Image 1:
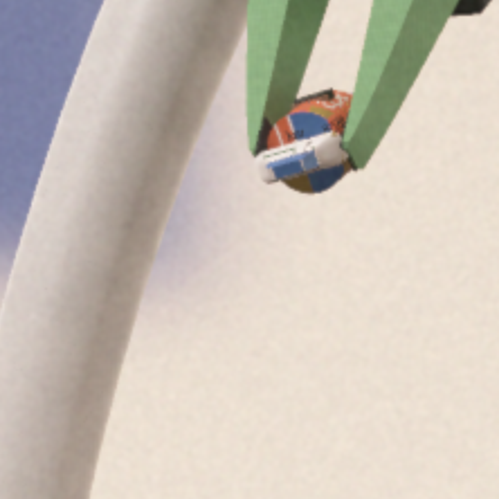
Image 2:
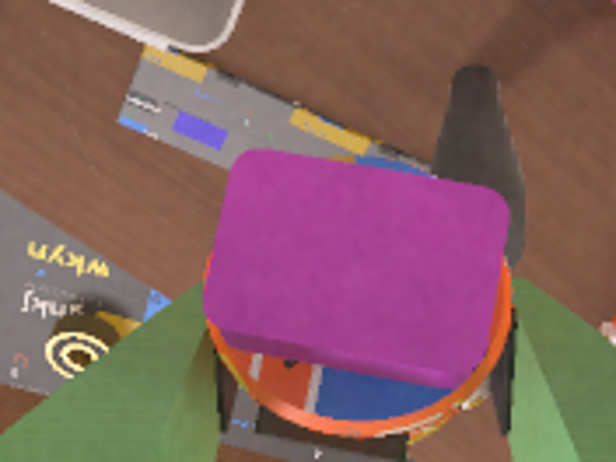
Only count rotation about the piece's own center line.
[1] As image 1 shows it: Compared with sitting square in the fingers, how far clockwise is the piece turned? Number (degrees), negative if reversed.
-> -11

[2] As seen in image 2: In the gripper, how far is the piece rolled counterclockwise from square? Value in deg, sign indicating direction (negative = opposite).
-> -11

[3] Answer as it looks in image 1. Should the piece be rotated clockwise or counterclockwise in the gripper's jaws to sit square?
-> clockwise

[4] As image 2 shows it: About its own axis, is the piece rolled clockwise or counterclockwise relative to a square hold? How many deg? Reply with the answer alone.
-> clockwise, 11°
